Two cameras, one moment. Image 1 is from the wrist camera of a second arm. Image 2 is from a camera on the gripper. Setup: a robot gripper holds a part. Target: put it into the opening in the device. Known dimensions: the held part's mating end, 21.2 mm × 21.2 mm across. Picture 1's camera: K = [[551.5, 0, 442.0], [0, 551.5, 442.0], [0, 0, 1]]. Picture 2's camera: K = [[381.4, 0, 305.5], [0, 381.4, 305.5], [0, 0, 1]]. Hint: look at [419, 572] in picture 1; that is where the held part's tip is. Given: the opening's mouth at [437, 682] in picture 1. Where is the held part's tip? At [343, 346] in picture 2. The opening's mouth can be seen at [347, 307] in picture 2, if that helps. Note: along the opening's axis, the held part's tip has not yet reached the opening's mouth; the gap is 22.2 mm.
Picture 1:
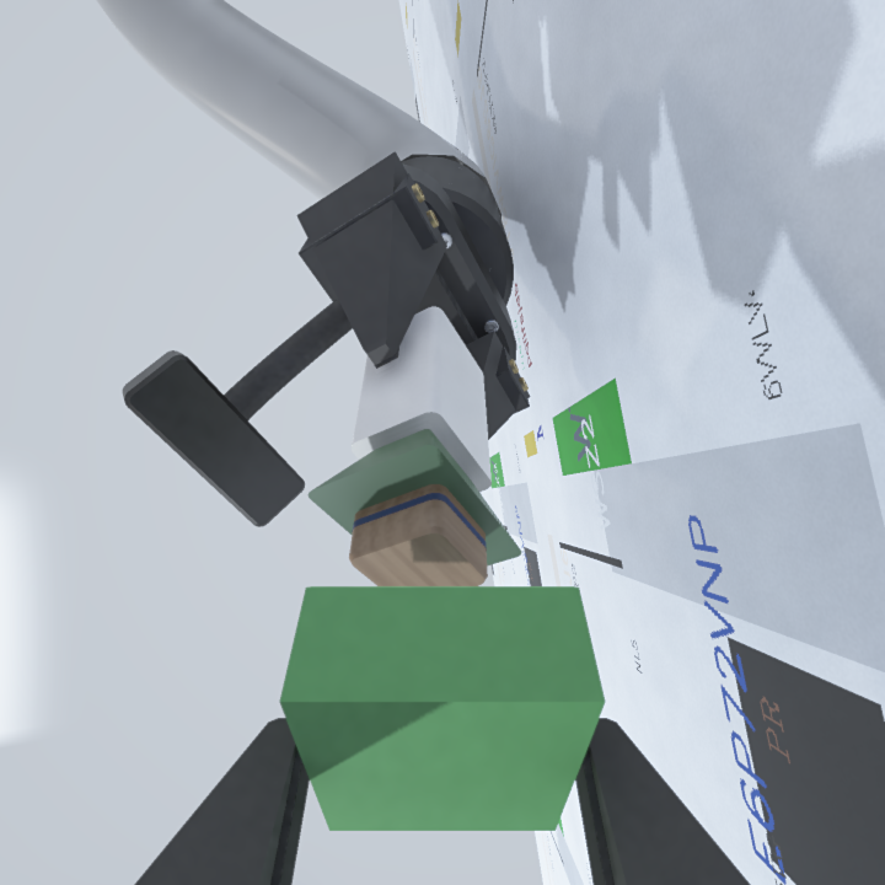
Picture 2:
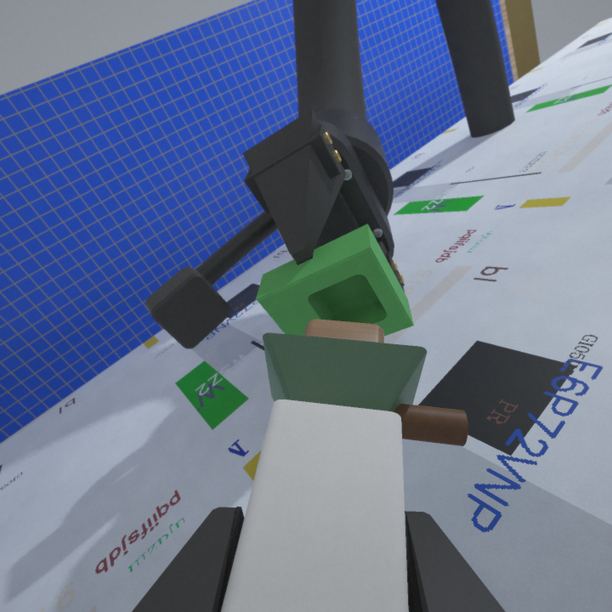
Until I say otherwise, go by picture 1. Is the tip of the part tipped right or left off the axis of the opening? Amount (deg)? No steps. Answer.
0.1° left

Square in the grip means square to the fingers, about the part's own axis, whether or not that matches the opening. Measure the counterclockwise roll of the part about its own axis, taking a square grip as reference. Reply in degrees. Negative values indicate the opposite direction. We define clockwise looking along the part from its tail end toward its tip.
0.3

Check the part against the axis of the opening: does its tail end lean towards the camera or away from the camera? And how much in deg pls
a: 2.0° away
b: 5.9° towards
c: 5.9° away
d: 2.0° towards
b

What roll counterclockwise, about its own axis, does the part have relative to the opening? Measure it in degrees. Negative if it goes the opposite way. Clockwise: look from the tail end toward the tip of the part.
-29.4

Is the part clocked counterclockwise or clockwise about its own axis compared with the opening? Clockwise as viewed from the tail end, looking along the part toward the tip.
clockwise

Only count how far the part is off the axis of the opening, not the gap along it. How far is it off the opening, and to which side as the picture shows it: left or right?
4 mm to the left

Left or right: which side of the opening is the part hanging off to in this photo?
left
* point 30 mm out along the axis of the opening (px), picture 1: [438, 540]
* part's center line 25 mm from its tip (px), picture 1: [423, 475]
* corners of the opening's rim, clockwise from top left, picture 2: [304, 297], [362, 271], [389, 317], [334, 338]
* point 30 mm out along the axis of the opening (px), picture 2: [349, 374]
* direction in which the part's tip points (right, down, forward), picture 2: [0.15, -0.66, 0.73]
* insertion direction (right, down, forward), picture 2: [0.06, -0.63, 0.78]
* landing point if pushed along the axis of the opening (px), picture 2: [343, 299]
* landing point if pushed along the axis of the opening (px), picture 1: [415, 682]
